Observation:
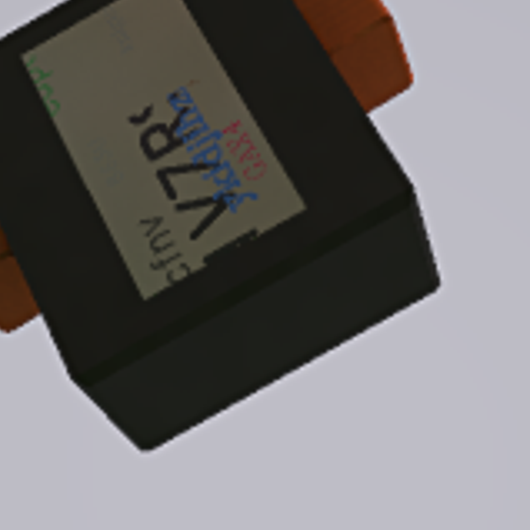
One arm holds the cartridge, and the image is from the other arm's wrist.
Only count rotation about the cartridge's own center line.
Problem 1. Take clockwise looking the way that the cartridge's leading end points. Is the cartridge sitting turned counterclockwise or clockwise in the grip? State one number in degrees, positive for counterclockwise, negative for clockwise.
3
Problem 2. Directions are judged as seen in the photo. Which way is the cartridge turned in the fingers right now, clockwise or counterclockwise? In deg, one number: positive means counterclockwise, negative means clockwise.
-3
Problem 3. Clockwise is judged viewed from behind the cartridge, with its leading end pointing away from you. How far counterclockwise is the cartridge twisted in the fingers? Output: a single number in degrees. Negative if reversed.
3
